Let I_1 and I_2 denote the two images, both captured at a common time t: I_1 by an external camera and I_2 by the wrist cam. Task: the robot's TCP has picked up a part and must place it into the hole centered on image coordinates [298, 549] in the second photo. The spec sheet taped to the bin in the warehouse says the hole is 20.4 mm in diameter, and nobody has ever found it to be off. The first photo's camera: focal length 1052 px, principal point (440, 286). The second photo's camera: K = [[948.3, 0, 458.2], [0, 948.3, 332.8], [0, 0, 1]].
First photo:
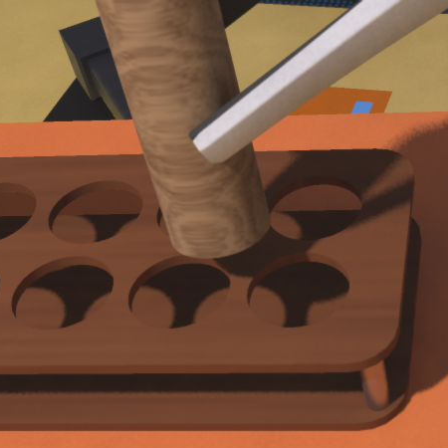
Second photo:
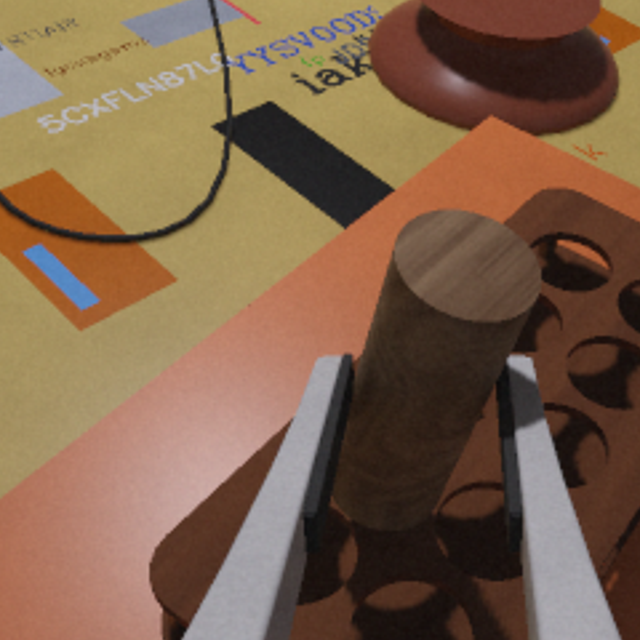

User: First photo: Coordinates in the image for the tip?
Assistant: (220, 228)
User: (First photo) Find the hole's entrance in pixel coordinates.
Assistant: (298, 288)
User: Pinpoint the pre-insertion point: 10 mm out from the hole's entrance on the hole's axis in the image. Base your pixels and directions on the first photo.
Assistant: (289, 252)
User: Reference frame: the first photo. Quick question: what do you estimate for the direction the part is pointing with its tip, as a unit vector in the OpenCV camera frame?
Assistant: [0.10, 0.78, 0.61]
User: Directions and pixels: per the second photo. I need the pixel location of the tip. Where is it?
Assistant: (384, 479)
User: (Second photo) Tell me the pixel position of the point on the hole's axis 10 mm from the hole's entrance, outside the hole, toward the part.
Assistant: (298, 518)
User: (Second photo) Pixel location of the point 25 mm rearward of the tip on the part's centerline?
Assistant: (418, 393)
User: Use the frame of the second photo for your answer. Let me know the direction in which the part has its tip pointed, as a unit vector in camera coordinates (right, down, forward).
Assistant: [-0.26, 0.63, 0.73]
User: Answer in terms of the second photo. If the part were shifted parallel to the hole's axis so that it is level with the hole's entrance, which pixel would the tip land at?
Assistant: (380, 512)
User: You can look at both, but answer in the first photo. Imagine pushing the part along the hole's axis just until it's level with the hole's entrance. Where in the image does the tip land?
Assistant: (232, 266)
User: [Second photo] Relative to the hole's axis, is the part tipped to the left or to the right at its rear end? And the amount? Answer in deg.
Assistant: 8° right
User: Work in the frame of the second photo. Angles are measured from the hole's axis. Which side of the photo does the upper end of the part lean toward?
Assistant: The right.
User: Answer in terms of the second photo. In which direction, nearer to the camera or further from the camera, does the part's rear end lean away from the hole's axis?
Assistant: nearer
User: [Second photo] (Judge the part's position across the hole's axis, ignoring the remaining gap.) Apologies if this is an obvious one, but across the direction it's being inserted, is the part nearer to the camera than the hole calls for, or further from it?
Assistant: further
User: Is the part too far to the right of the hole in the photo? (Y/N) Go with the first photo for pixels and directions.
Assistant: N
